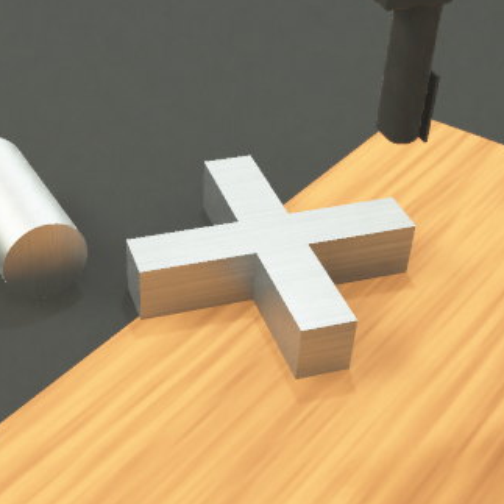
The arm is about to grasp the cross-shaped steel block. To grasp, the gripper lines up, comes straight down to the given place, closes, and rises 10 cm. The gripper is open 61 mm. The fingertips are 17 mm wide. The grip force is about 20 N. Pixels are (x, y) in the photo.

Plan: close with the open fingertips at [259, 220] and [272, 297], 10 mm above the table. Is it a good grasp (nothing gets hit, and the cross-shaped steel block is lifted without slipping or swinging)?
No.
